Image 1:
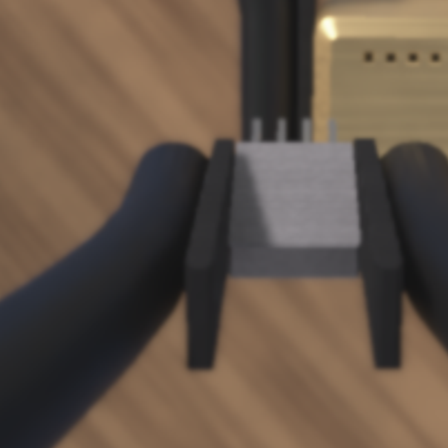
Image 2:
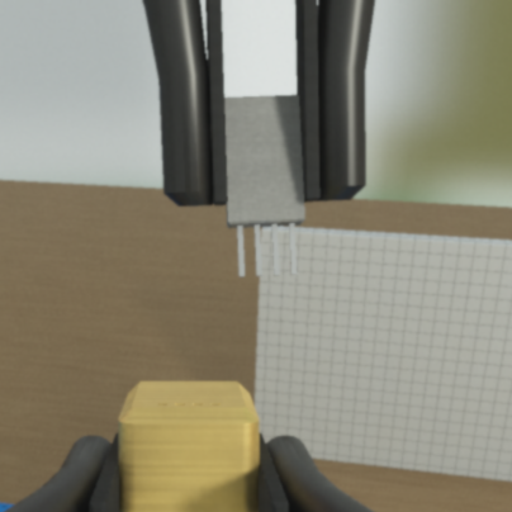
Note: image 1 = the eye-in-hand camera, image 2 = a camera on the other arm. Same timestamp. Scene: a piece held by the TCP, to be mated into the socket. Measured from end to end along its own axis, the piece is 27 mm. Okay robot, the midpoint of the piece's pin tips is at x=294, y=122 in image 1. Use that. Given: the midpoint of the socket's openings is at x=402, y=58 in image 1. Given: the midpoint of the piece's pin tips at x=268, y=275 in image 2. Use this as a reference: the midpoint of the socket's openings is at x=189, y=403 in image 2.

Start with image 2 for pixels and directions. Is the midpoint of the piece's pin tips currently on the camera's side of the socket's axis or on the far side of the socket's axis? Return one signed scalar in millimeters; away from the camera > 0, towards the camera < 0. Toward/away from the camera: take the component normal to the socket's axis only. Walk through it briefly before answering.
Image 2: leading end at x=268, y=275, socket at x=189, y=403
Image 1: leading end at x=294, y=122, socket at x=402, y=58
Let g be the gap along the axis, d the offset away from image 2's camera, and s the offset to the right in image 2
s ≈ 11.4 mm
In image 2 it looks 18.7 mm out along the axis: 0.98 g + 0.2 d - 0.01 s = 18.7
In image 1 it looks 4.6 mm out along the axis: 0.21 g + 0.95 d - 0.23 s = 4.6
Solving: g = 18.5 mm, d = 3.5 mm
Answer: 3.5
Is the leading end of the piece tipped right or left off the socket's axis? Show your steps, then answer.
Leading end at x=268, y=275
20 mm back along its center line: x=261, y=142
If it were straight, that would be at x=269, y=136
The difference has a component of 6.7 px left
At about 6.88 px/mm, that's 6.7 / 6.88 = 1.0 mm
Its back end leans asin(1.0 / 20) = 3° that way, so its leading end points right
Answer: Right
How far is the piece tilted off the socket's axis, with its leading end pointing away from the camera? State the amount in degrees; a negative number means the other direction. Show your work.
If it were straight, the piece would be seen about 87° from end-on
It's seen about 99° from end-on
Its back end leans 99 - 87 = 12° away from the camera, so its leading end points towards the camera
Answer: -12
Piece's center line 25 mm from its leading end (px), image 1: x=294, y=252
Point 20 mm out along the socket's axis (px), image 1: x=409, y=99
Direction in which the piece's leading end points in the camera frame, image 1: [-0.01, -0.35, 0.94]
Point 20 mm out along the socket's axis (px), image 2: x=189, y=266
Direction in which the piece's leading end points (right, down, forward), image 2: [0.04, 1.00, -0.08]
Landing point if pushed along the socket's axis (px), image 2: x=266, y=399
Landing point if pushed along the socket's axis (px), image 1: x=300, y=82
